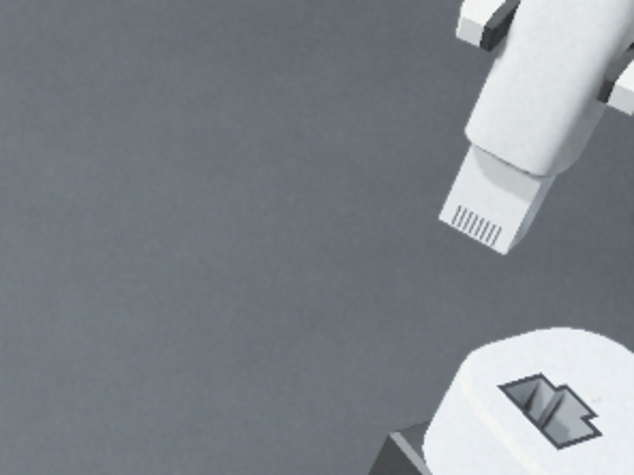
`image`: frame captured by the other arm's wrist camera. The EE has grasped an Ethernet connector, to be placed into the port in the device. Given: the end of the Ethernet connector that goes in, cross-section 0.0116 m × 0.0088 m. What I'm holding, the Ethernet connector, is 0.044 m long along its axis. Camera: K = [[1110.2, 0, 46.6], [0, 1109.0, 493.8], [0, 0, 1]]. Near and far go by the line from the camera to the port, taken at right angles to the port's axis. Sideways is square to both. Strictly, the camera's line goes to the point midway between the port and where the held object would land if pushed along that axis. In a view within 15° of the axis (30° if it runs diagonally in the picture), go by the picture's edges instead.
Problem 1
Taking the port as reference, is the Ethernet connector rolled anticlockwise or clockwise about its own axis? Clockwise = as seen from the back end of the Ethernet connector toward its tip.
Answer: anticlockwise

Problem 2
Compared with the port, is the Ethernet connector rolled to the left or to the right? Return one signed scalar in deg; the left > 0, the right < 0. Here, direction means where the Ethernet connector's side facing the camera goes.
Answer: -22.8

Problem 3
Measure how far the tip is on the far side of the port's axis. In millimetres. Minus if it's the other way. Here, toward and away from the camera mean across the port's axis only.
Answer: 16.4

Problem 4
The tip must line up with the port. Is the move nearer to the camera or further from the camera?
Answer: nearer
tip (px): (480, 228)
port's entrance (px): (549, 410)
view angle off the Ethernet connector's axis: 58.1°
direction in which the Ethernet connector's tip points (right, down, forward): [-0.09, 0.63, 0.77]
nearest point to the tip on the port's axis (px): (590, 345)
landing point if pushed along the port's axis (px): (448, 294)
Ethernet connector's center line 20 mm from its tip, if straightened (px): (536, 114)
